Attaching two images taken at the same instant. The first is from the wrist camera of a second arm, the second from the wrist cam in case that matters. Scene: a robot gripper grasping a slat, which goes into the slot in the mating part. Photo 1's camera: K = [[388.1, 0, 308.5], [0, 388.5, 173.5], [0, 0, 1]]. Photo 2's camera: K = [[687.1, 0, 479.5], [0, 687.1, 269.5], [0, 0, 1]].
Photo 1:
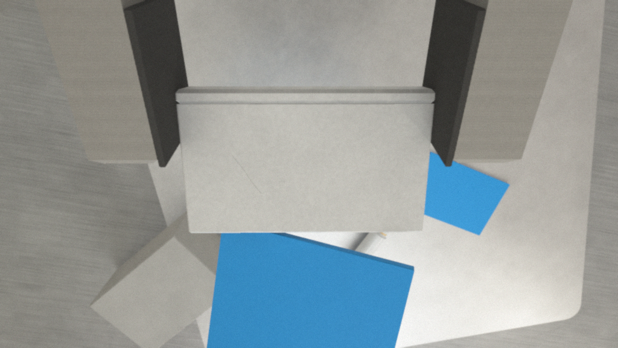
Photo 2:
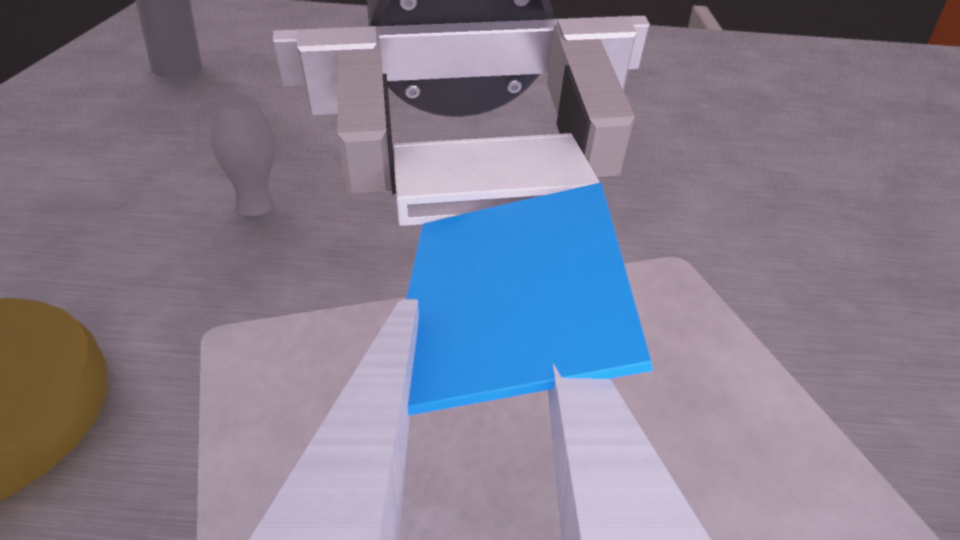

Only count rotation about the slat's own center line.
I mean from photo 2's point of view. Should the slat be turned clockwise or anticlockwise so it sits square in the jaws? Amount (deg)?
Clockwise, 15.4°

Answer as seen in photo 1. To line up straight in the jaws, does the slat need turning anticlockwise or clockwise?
Anticlockwise

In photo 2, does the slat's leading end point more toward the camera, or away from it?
Away
